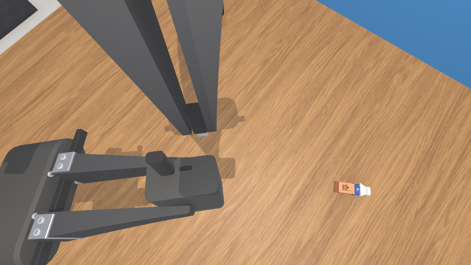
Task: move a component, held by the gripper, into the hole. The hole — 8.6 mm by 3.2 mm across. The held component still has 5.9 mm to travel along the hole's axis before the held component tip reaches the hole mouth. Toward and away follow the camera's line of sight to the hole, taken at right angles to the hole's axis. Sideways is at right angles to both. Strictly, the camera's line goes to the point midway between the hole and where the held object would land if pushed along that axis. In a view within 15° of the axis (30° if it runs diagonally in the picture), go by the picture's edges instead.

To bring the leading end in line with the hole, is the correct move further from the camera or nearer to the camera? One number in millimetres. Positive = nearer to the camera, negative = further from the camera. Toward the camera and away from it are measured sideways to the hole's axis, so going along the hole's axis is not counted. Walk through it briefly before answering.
Leading end at (202,135), hole at (185,168)
Gap along the axis ≈ 5.9 mm
Pushed straight in, it lands at (204,138)
Its miss has a component of 18.6 px further from the camera
Scale that way ≈ 1.26 px/mm
Offset = 18.6 / 1.26 = 14.8 mm
=> 14.8
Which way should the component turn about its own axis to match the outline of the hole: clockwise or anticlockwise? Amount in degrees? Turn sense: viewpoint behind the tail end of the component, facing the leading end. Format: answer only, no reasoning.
0 degrees
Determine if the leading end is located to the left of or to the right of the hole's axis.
Right
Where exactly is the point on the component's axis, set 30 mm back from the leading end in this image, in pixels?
(195,112)
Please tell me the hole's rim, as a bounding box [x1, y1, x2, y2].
[179, 165, 191, 171]
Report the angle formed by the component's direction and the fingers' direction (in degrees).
1 degree
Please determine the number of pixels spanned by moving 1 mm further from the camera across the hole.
1.3
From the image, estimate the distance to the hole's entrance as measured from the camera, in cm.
15.8 cm
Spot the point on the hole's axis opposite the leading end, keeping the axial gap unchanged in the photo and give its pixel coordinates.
(183,165)
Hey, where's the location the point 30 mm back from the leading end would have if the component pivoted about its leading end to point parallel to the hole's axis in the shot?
(195,111)
